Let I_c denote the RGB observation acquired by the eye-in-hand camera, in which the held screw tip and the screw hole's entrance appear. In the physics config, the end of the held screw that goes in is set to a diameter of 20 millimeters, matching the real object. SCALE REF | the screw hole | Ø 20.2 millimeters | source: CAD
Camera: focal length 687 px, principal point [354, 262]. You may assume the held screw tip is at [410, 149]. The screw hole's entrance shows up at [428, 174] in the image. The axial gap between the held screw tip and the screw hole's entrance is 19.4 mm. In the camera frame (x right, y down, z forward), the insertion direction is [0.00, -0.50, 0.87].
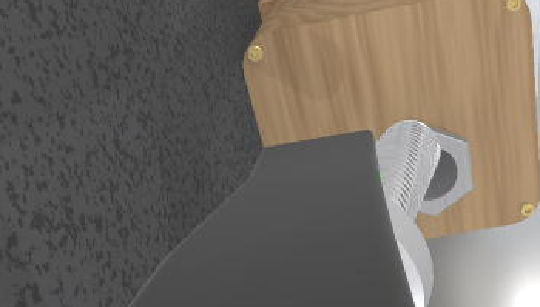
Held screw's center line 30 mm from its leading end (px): [392, 181]
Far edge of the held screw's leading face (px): [415, 177]
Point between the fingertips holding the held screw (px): [343, 270]
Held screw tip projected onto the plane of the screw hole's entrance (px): [406, 129]
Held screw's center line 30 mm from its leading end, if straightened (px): [418, 188]
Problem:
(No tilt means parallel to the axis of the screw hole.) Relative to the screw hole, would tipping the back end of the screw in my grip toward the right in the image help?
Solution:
Yes
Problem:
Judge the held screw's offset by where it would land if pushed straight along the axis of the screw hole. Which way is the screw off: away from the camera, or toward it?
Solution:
toward
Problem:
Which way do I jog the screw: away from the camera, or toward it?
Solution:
away
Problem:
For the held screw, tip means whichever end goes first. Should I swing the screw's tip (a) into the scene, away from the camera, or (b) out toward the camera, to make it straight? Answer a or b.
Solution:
b
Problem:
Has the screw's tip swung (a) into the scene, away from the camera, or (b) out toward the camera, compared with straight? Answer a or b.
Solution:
a
